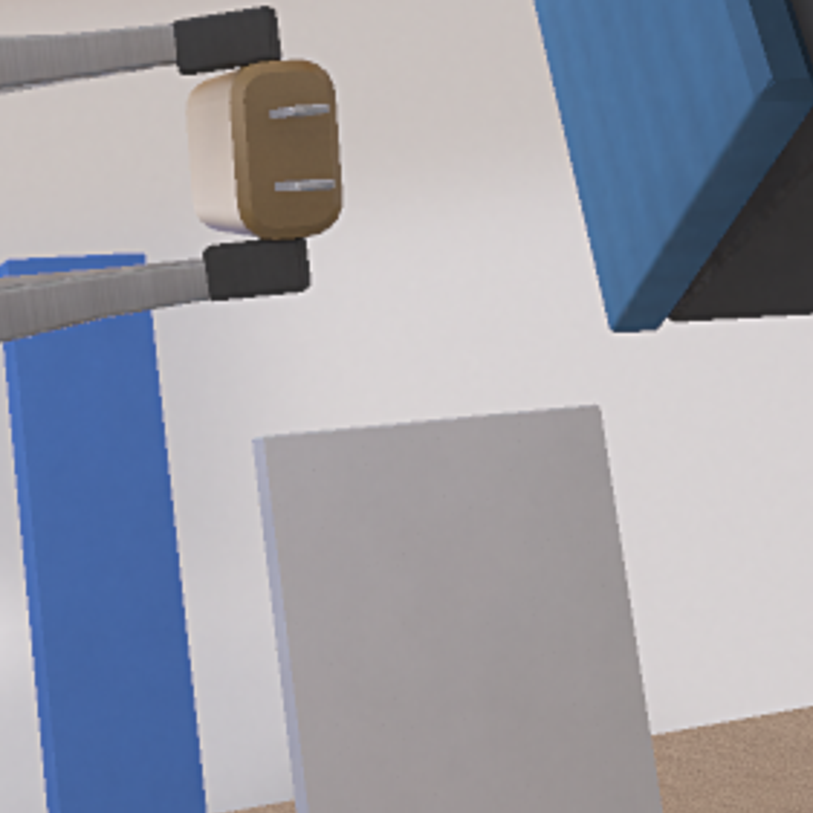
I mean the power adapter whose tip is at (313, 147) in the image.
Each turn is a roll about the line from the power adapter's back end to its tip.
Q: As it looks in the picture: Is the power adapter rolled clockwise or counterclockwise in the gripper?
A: clockwise
